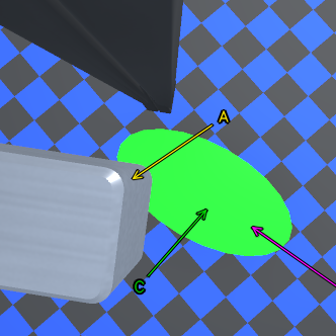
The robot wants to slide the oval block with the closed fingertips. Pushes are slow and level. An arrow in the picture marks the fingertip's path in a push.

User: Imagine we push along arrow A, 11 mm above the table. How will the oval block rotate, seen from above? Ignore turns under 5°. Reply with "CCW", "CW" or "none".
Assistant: CCW
